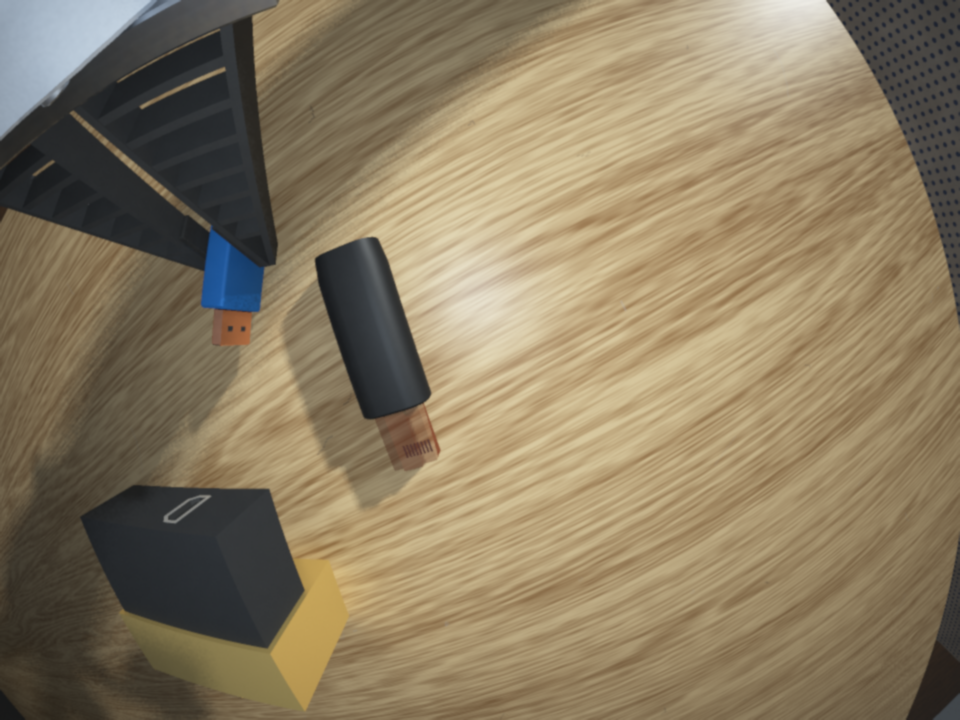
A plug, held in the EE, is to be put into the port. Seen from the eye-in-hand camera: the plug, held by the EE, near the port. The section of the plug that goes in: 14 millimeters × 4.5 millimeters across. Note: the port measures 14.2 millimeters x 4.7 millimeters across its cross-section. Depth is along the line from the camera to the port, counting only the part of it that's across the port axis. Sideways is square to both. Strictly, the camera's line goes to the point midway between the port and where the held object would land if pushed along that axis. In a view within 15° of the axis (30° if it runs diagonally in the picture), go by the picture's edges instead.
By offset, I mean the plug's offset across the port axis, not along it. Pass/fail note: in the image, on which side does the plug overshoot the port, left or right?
Right
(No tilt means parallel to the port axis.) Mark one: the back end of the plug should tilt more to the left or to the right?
left
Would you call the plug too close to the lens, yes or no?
No
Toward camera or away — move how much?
1 mm toward the camera.
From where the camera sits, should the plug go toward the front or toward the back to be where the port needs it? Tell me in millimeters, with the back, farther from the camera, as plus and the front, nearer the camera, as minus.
-1 mm
